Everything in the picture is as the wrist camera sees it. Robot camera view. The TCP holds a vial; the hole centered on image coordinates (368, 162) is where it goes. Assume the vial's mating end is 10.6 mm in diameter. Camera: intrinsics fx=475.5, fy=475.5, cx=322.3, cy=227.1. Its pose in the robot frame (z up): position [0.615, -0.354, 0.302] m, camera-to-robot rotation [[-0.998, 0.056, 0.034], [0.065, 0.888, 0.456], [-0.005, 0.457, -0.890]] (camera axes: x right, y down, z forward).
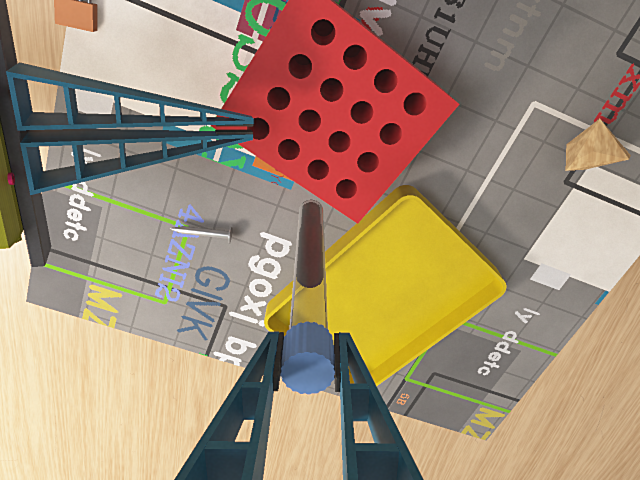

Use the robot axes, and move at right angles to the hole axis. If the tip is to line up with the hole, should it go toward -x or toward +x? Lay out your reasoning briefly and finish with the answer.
Move to the right ≈ 29.6 mm, along [-1.00, -0.04, 0.00]
Move further from the camera ≈ 2.5 mm, along [-0.04, 1.00, 0.00]
x: 29.6 × -1.0 + 2.5 × -0.04 = -29.7 mm
Answer: -x
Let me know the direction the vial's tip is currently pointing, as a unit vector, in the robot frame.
[0.02, 0.04, -1.00]
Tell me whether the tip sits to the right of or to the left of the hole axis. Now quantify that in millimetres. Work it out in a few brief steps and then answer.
Tip at (311, 210), hole at (368, 162)
Gap along the axis ≈ 61.4 mm
Pushed straight in, it lands at (314, 162)
Its miss has a component of 53.7 px to the left
Scale that way ≈ 1.82 px/mm
Offset = 53.7 / 1.82 = 29.5 mm
Answer: 29.5 mm left
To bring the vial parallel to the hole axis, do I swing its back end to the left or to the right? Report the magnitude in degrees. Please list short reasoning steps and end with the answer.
Tip at (311, 210)
50 mm back along its center line: (310, 266)
If it were straight, that would be at (307, 271)
The difference has a component of 3.4 px to the right
At about 2.91 px/mm, that's 3.4 / 2.91 = 1.2 mm
Its back end leans asin(1.2 / 50) = 1° that way, so its tip points to the left
Answer: 1° left
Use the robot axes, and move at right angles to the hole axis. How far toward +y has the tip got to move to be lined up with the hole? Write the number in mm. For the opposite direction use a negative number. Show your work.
Move to the right ≈ 29.6 mm, along [-1.00, -0.04, 0.00]
Move further from the camera ≈ 2.5 mm, along [-0.04, 1.00, 0.00]
y: 29.6 × -0.04 + 2.5 × 1.0 = 1.3 mm
Answer: 1.3
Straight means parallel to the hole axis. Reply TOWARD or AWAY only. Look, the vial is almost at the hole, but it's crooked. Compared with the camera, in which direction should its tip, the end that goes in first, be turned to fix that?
TOWARD
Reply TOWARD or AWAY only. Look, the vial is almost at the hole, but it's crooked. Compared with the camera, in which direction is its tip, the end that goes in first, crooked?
AWAY
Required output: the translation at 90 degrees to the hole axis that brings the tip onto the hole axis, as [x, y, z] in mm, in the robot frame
[-29.7, 1.5, 0.0]
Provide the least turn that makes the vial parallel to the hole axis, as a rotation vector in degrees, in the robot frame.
[-2, 1, 0]
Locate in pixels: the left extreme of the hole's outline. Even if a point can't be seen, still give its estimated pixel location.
(357, 163)
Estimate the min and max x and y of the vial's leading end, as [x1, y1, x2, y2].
[300, 200, 322, 220]
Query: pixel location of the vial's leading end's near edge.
(310, 200)
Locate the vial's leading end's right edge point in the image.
(322, 209)
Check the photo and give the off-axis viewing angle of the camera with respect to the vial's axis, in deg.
23
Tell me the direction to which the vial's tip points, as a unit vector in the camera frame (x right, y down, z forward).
[-0.01, -0.42, 0.91]
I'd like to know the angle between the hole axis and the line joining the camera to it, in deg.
20
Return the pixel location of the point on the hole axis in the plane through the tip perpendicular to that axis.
(379, 209)
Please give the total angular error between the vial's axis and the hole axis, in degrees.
3
